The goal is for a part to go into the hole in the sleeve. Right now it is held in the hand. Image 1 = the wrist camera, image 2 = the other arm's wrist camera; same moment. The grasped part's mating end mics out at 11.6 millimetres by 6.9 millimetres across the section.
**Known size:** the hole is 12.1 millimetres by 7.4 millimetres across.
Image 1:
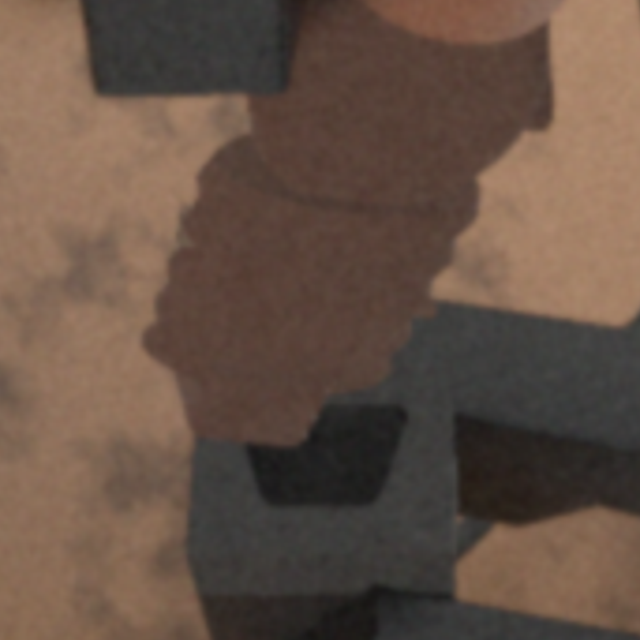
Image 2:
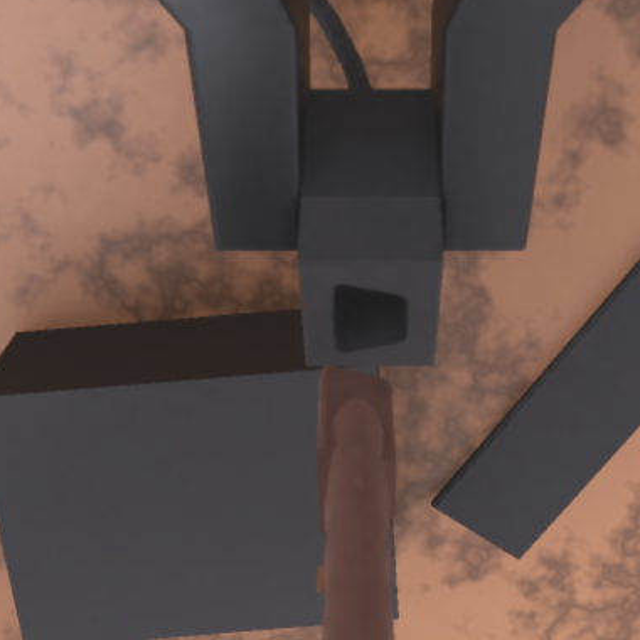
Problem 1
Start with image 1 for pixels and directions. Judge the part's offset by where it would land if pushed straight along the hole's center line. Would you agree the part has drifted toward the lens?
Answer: No
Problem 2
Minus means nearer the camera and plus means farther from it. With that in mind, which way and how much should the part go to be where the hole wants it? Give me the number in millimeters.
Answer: -2 mm
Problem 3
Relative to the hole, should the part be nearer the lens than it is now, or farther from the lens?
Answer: Nearer
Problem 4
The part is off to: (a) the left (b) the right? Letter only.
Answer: a
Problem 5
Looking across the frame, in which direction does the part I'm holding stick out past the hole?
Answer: To the left.
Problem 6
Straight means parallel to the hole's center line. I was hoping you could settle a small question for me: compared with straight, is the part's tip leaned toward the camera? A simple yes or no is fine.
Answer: No
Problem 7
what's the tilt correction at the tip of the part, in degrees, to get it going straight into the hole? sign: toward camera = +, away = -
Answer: +4°
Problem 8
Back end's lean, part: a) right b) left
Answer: a
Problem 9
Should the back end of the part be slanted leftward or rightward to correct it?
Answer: It should be slanted leftward.
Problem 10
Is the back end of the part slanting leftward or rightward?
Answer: It slants rightward.
